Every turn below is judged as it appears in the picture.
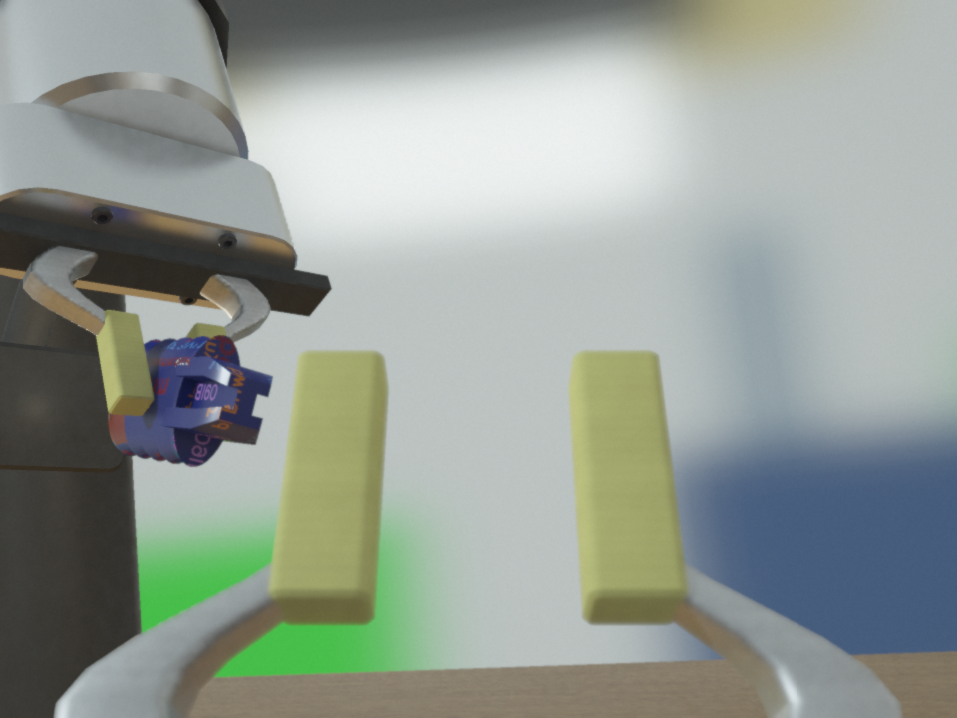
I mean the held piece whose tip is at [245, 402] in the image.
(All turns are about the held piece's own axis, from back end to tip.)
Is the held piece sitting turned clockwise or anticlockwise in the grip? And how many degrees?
10° clockwise
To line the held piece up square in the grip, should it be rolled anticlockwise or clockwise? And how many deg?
10° anticlockwise
